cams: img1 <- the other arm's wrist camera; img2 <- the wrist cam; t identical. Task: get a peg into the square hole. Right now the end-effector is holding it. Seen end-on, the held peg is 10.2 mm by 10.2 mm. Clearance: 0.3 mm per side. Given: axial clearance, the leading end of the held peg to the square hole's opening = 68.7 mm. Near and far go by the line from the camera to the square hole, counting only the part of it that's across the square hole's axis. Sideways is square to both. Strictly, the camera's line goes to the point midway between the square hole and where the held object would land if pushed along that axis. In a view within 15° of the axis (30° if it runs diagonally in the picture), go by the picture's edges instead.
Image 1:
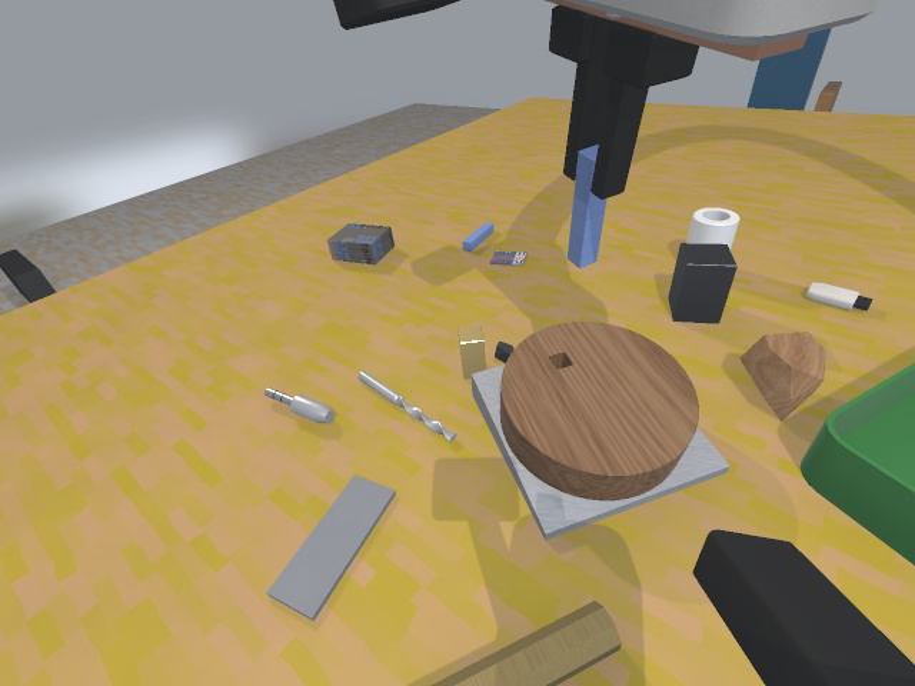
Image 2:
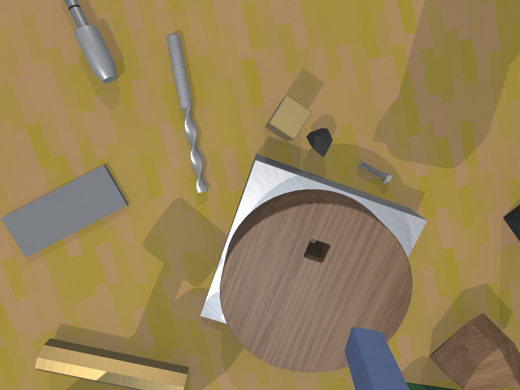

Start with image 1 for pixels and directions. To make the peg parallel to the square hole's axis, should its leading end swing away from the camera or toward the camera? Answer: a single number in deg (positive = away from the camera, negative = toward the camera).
-1

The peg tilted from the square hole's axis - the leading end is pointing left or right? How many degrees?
right, 2°

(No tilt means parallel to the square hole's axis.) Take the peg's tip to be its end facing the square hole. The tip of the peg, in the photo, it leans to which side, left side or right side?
right

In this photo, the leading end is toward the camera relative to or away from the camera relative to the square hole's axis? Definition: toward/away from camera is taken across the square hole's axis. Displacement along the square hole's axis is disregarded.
away

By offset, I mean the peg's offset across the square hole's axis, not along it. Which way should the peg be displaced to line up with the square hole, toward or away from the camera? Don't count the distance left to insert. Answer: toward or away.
toward

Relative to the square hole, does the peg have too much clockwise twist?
No.

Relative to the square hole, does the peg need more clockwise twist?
Yes.
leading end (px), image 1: x=581, y=259
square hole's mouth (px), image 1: x=560, y=360
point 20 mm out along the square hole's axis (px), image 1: x=565, y=336
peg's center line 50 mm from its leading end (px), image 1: x=595, y=155
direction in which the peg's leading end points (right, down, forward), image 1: [0.09, 0.67, 0.73]
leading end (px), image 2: x=363, y=342
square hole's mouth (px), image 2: x=317, y=251
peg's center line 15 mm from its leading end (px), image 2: x=377, y=380
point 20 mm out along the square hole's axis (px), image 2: x=324, y=270
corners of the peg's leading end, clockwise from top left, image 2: x=352, y=326, x=383, y=332, x=374, y=359, x=343, y=353
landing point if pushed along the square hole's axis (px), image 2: x=323, y=249
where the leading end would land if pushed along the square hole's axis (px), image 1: x=563, y=356
